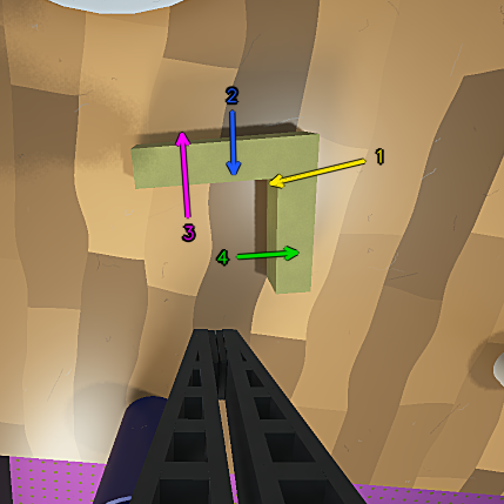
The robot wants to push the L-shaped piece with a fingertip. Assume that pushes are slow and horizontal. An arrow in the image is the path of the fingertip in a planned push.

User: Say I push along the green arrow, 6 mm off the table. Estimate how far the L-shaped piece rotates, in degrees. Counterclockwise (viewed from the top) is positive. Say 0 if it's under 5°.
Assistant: 22
